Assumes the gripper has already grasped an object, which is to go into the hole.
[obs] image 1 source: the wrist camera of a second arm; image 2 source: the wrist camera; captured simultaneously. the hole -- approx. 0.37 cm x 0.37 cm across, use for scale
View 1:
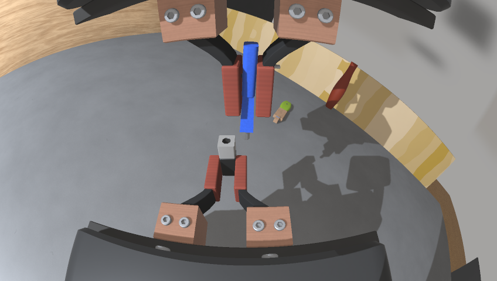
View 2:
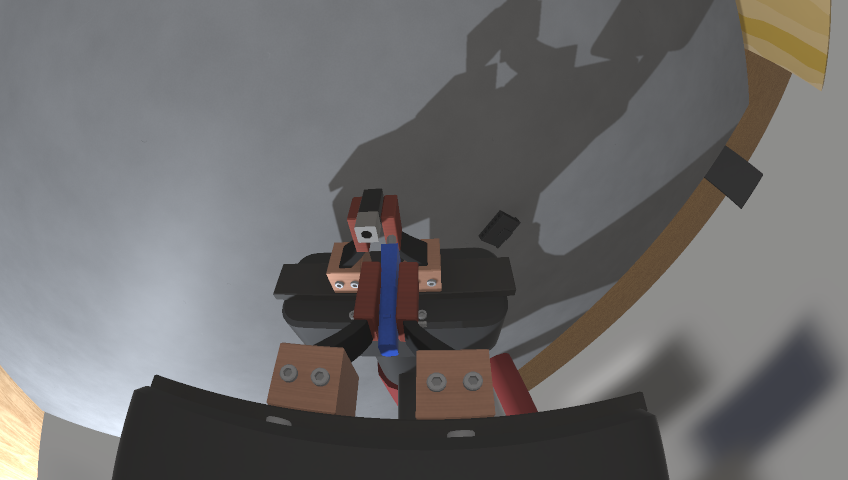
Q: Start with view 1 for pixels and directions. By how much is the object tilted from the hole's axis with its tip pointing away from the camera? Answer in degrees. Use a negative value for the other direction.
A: +1

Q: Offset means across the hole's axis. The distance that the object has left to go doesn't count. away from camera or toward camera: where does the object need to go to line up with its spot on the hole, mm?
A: away from camera, 1.0 mm

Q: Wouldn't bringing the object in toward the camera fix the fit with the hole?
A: No

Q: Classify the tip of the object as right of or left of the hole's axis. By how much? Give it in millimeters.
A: 9.4 mm right
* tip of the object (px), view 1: [246, 137]
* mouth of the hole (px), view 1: [226, 140]
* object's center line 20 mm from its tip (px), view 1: [247, 101]
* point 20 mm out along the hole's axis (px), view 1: [222, 105]
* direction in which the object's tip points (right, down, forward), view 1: [-0.05, 0.72, 0.69]
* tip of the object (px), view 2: [391, 237]
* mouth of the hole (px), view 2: [366, 234]
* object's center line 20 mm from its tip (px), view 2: [389, 282]
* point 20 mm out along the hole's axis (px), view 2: [358, 278]
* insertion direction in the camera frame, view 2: [0.00, -0.71, 0.71]
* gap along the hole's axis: 2.1 mm
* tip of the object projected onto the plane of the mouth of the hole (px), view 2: [392, 233]
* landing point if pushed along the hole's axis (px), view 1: [246, 140]

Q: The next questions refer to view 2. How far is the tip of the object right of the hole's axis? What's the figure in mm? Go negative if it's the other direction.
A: +9.1

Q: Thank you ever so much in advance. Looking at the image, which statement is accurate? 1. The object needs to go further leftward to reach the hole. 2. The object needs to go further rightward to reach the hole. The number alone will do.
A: 1

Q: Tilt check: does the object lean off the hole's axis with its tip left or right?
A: left

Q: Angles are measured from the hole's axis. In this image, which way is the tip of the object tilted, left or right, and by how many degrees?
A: Left, 3 degrees
